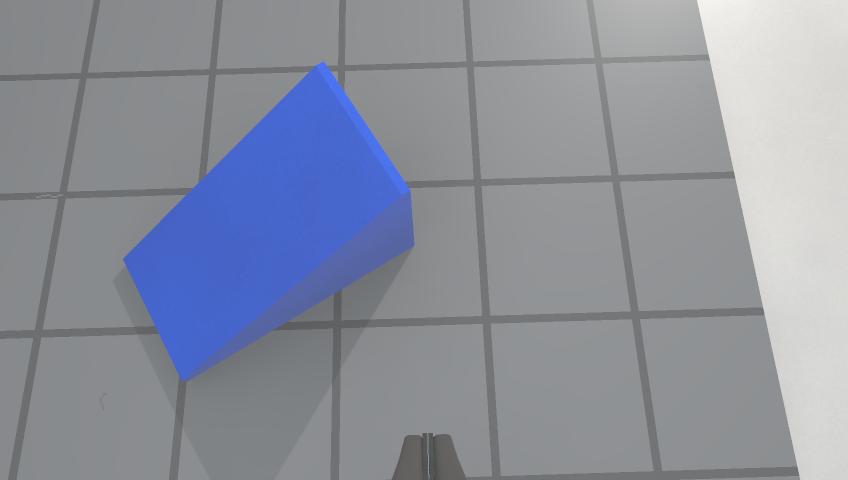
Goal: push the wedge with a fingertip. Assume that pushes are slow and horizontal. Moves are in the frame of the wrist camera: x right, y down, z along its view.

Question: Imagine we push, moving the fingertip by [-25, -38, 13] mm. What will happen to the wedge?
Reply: It slides along with almost no turn.
